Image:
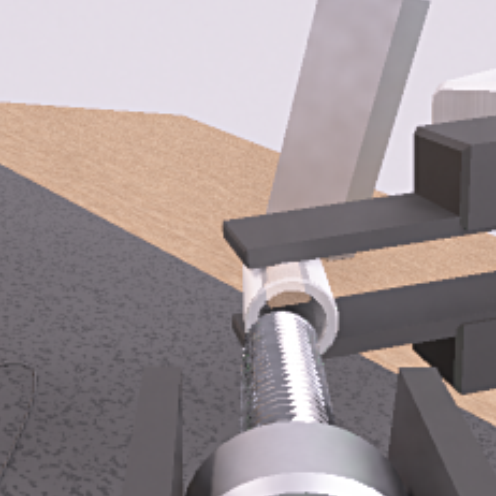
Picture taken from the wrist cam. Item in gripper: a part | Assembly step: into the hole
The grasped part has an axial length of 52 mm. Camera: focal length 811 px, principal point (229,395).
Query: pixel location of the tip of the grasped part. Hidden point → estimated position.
(280,345)

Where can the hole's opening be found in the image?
(291,324)

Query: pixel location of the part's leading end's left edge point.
(244,351)

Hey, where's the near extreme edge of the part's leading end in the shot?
(274,311)

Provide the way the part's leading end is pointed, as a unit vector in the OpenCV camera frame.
[0.03, -0.40, 0.91]

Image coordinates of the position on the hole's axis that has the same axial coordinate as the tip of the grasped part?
(298,363)

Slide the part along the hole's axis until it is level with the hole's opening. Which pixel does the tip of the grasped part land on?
(275,308)

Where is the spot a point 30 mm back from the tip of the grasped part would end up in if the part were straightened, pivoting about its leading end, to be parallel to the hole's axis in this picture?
(296,463)

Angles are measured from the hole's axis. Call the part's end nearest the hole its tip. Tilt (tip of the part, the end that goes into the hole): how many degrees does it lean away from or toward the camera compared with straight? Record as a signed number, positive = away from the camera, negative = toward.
2°

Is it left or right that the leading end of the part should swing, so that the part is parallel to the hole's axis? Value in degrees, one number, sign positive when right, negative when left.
-1

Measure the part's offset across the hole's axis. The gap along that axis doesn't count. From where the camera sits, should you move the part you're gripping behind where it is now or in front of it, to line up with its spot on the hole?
Behind
